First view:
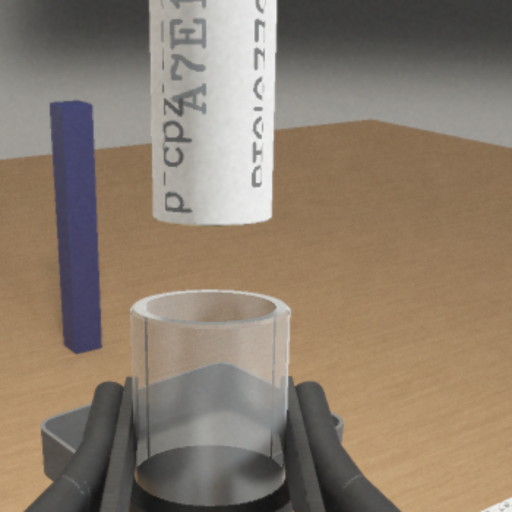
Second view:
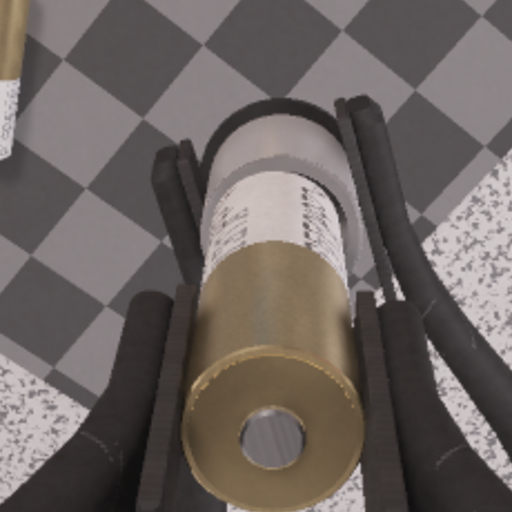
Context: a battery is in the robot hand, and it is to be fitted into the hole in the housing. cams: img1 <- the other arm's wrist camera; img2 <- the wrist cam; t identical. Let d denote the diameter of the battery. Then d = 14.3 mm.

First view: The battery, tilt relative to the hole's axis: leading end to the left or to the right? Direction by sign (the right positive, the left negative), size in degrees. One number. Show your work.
Leading end at (212, 219)
20 mm back along its center line: (212, 41)
If it were straight, that would be at (212, 41)
The difference has a component of 0.1 px to the right
At about 8.78 px/mm, that's 0.1 / 8.78 = 0.0 mm
Its back end leans asin(0.0 / 20) = 0° that way
So: 0

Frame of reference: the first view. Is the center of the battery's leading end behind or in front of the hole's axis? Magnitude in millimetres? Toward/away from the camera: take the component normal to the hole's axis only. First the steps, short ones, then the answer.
The first view: leading end at (212, 219), hole at (210, 305)
The second view: leading end at (275, 232), hole at (281, 236)
Let g be the gap along the axis, d the offset away from the first view's camera, and s the offset to the right in the first view
s ≈ 0.2 mm
In the first view it looks 10.5 mm out along the axis: 0.97 g + 0.22 d = 10.5
In the second view it looks -0.4 mm out along the axis: 0.31 g - 0.92 d - 0.24 s = -0.4
Solving: g = 10.0 mm, d = 3.7 mm
So: 3.7 mm behind

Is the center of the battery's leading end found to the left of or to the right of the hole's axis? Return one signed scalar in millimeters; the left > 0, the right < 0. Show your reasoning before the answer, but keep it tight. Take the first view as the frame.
Leading end at (212, 219), hole at (210, 305)
Gap along the axis ≈ 9.9 mm
Pushed straight in, it lands at (212, 299)
Its miss has a component of 1.8 px to the right
Scale that way ≈ 8.14 px/mm
Offset = 1.8 / 8.14 = 0.2 mm
So: -0.2

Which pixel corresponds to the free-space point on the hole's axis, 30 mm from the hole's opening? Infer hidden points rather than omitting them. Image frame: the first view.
(210, 38)

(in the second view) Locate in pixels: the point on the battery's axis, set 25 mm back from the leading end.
(274, 314)

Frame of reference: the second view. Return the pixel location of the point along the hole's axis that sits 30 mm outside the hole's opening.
(281, 331)

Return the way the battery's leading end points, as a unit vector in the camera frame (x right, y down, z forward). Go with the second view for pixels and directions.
[-0.01, -0.34, 0.94]

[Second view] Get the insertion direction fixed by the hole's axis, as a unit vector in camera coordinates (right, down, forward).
[-0.01, -0.35, 0.94]

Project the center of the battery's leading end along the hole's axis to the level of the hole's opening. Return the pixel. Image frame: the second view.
(275, 207)

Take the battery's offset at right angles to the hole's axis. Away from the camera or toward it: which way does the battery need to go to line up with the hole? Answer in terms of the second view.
away

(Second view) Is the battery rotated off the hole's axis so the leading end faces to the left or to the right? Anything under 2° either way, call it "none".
none
